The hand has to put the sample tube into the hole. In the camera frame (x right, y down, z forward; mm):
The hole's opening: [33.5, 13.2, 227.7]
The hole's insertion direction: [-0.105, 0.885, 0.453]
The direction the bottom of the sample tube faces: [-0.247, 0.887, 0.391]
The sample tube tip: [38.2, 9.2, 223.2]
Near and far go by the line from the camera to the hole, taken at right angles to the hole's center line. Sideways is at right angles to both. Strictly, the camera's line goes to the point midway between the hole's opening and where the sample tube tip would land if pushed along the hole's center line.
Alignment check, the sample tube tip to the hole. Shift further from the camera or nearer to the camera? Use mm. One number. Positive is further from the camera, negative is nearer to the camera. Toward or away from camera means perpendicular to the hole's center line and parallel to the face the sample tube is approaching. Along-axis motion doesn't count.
+1.1
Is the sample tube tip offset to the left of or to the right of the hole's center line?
right
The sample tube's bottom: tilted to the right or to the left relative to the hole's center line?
left
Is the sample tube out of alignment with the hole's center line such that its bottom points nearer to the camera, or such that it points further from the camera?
nearer
